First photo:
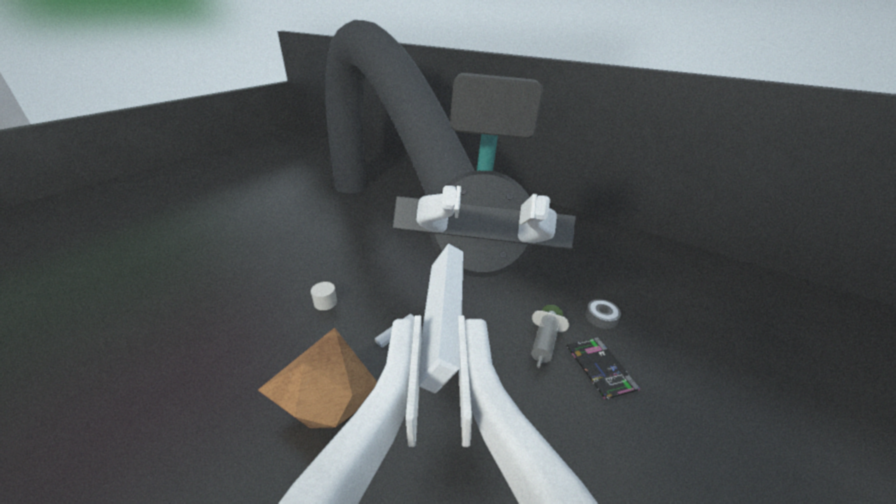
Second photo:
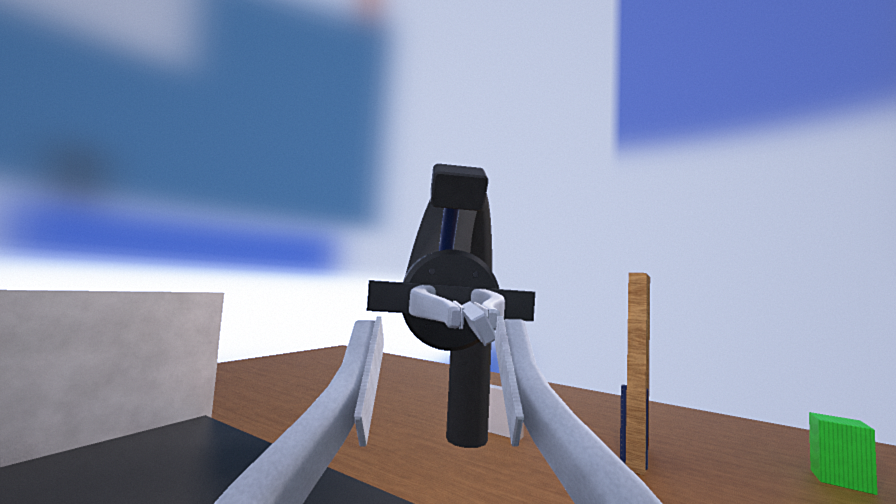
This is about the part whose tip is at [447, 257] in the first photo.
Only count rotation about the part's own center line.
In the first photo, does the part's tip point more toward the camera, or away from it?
away
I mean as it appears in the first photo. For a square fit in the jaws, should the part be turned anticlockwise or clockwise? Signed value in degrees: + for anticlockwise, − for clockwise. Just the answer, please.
31
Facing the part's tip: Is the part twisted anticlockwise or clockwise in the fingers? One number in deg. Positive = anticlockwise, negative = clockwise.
31
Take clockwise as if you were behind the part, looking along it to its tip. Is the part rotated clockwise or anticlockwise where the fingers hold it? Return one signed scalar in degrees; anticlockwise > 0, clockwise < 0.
-31
